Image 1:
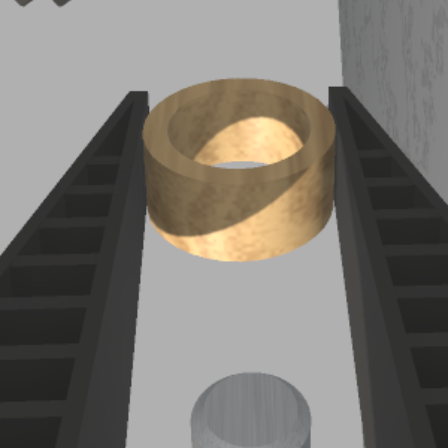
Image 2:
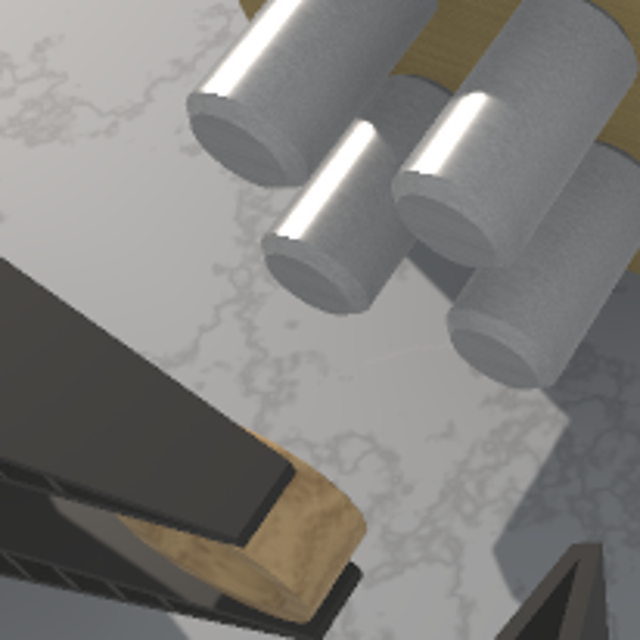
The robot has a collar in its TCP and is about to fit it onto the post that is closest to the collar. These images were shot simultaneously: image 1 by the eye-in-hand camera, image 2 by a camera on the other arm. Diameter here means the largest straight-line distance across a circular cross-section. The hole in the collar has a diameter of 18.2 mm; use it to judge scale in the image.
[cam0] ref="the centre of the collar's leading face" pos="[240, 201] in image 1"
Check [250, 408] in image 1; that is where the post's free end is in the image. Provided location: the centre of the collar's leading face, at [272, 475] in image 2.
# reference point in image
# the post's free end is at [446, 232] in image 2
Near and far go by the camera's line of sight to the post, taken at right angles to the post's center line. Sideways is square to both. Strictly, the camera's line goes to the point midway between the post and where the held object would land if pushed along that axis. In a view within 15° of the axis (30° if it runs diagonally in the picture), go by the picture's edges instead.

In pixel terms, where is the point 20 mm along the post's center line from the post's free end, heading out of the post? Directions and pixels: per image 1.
[249, 300]
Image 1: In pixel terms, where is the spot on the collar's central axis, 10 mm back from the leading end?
[239, 136]
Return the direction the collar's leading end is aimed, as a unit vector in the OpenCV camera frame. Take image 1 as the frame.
[0.00, 0.91, 0.40]
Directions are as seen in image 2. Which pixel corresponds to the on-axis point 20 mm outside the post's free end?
[356, 361]
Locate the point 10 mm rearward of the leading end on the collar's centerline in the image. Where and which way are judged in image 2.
[219, 550]
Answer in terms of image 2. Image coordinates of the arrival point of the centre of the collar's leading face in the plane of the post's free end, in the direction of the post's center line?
[444, 227]
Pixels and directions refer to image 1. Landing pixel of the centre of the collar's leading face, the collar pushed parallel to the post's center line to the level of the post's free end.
[244, 408]
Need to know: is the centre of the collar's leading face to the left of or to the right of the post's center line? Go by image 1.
Left
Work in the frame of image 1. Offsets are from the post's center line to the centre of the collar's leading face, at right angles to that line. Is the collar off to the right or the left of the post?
It's off to the left.
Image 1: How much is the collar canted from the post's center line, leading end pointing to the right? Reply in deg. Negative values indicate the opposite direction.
0.0
